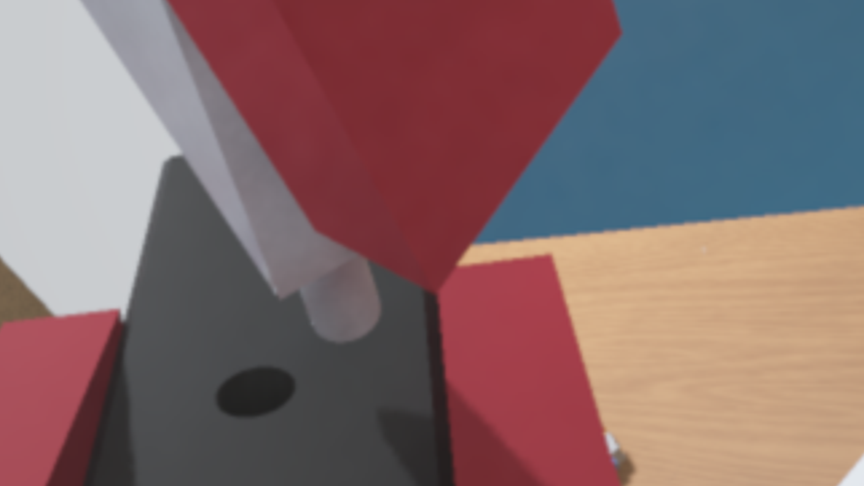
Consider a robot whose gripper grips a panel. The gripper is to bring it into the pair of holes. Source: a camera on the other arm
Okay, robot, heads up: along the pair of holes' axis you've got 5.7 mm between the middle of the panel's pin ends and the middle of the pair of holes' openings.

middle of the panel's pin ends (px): [257, 190]
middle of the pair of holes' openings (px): [267, 269]
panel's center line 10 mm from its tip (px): [223, 101]
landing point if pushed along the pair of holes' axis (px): [269, 252]

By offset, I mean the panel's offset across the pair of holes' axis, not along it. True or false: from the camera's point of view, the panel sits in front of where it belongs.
False

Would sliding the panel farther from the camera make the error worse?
Yes

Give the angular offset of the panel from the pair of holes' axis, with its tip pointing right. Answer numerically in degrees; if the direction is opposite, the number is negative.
+7

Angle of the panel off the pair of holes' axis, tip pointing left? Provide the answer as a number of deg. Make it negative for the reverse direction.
-7

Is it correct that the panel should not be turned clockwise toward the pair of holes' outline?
No

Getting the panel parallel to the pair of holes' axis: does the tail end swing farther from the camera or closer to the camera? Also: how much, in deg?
farther, 17 deg
